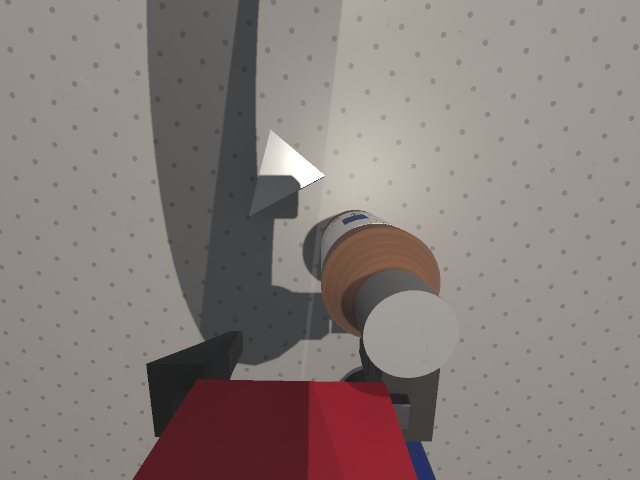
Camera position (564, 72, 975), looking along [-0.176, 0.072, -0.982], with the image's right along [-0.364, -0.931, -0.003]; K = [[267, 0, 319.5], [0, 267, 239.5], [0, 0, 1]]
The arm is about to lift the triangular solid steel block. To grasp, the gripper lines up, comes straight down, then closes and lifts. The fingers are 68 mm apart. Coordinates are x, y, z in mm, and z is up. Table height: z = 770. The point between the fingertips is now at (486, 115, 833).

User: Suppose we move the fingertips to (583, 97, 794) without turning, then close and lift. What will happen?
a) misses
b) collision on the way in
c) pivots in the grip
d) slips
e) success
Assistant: a

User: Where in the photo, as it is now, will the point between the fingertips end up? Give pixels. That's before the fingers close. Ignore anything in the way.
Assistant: (275, 174)

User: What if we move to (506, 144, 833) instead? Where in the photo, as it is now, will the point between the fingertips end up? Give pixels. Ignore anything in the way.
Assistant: (241, 329)

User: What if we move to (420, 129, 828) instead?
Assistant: (320, 431)

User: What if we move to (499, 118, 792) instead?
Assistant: (294, 296)

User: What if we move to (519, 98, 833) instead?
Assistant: (306, 282)

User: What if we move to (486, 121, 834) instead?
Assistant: (290, 346)

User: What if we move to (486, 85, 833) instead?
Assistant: (348, 324)

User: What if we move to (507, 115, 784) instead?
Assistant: (295, 280)

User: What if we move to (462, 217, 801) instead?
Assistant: (189, 389)
